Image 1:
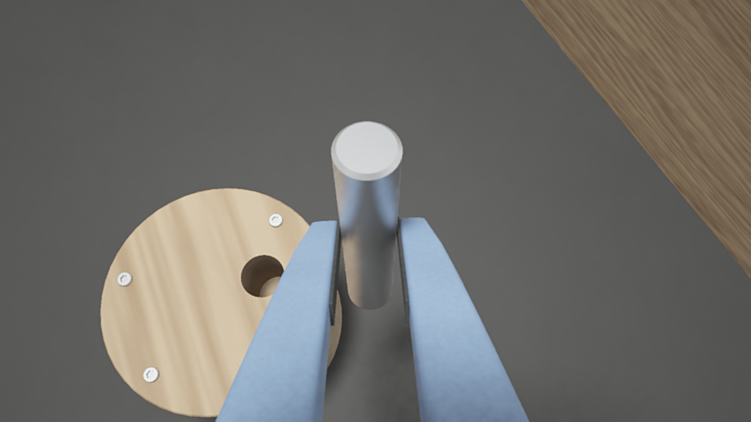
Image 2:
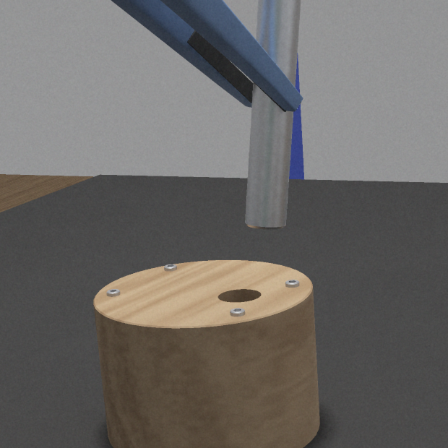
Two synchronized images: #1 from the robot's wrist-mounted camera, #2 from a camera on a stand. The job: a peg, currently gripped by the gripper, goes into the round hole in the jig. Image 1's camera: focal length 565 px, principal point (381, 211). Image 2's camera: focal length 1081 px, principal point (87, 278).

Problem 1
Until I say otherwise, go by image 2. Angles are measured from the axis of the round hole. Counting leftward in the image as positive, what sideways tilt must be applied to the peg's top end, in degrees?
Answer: 7°
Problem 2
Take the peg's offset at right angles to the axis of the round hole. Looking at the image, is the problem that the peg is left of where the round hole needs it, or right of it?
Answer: It's right of it.
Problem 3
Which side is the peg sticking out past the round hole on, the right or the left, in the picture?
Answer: right
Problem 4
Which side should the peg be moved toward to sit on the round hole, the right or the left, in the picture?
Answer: left
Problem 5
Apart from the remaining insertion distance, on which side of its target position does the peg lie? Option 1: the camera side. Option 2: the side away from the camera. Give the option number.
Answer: 1
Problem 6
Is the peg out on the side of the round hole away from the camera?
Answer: No
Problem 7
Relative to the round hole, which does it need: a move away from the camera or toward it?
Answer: away
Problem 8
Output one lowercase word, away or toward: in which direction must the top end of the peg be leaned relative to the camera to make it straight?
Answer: toward
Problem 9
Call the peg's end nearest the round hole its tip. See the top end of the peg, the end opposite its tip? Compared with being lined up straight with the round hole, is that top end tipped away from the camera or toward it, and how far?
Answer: Away from the camera, 4 degrees.
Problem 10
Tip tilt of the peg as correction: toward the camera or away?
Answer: As correction, the tip should be tilted 4° away from the camera.
